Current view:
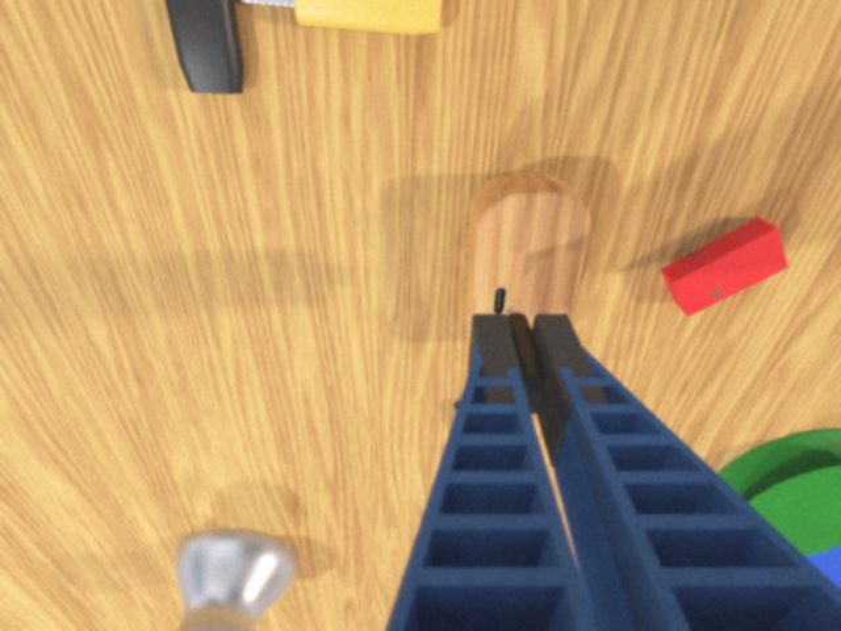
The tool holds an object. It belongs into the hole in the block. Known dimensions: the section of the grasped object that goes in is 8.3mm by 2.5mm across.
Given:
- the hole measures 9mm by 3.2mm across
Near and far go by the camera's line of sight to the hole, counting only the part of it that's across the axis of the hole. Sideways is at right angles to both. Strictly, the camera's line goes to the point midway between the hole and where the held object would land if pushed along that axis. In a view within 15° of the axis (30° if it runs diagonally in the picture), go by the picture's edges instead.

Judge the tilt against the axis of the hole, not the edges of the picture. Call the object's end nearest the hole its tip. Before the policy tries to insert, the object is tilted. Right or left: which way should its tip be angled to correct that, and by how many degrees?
Left, 2 degrees

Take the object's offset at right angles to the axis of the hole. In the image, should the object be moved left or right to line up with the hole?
Left

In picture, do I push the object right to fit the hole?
No

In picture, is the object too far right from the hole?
Yes
